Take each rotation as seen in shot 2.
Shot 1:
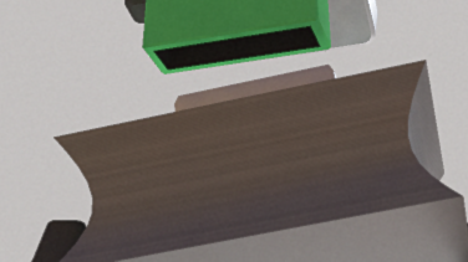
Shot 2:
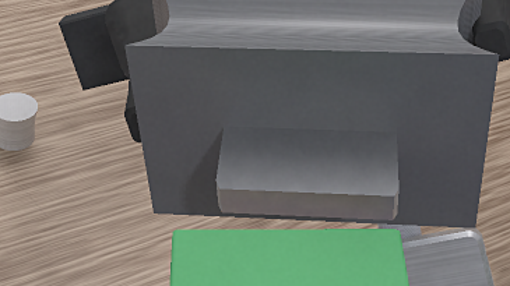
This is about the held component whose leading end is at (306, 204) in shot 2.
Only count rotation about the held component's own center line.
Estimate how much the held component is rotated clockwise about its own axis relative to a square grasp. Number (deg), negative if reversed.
+15
